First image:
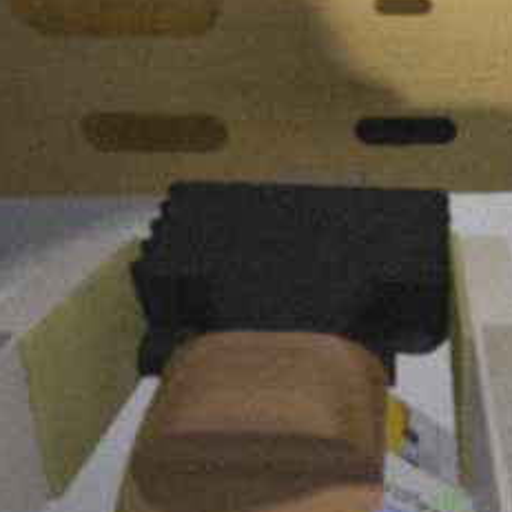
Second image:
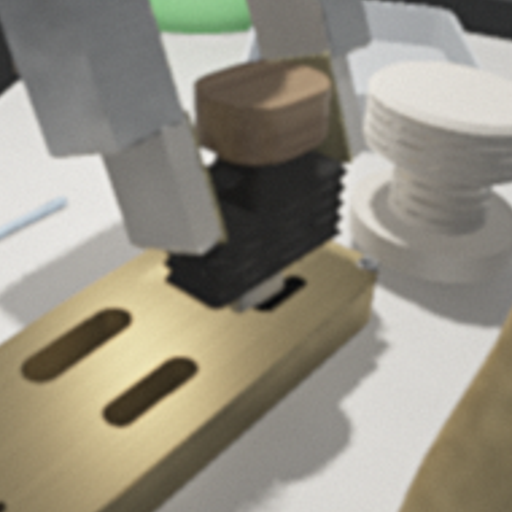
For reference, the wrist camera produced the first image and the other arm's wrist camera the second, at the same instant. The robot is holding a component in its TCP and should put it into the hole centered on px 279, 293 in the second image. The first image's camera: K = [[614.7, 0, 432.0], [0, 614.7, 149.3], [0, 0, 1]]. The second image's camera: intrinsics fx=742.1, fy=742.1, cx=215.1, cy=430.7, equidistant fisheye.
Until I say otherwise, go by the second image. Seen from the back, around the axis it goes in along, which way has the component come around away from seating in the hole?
Clockwise

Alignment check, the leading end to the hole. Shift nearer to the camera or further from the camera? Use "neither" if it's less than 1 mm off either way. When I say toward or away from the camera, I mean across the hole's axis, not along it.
further

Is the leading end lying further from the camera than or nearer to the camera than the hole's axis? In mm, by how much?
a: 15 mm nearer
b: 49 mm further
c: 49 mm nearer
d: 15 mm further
a

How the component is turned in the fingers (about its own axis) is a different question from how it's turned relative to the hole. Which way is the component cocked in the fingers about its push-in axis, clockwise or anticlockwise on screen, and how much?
clockwise, 3°

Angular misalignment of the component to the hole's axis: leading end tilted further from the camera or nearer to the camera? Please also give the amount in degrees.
0°
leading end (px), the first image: (322, 178)
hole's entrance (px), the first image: (405, 131)
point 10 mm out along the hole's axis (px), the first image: (404, 161)
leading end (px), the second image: (255, 296)
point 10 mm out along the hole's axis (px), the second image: (281, 263)
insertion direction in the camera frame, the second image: [0.01, 0.67, 0.74]
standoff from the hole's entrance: 10 mm
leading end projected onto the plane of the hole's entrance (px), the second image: (254, 327)
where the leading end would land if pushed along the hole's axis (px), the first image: (328, 148)

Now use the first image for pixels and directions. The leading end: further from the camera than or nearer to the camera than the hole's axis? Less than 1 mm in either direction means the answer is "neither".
further

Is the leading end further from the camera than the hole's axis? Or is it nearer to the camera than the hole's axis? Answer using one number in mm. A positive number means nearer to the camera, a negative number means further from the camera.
-6
